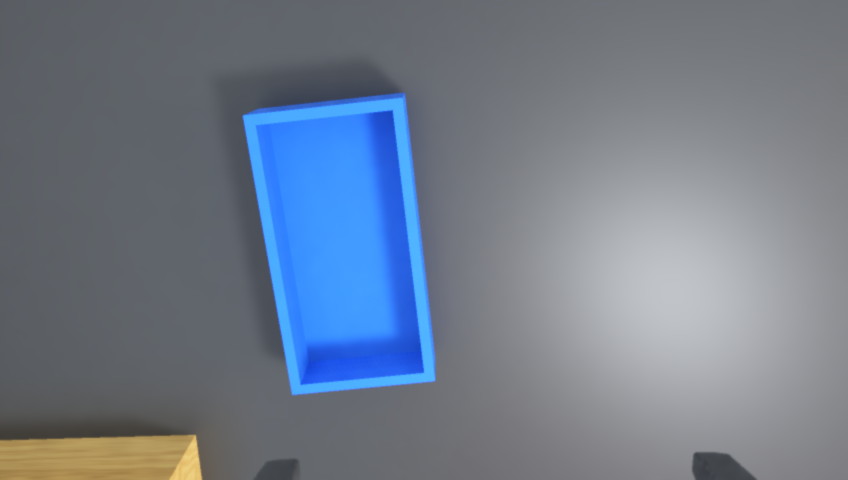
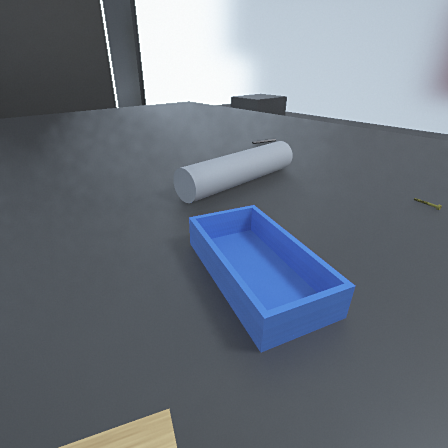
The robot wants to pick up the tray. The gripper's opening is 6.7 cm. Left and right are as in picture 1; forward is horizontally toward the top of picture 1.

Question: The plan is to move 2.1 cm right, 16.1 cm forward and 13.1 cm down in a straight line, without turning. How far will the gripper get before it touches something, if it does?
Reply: All the way
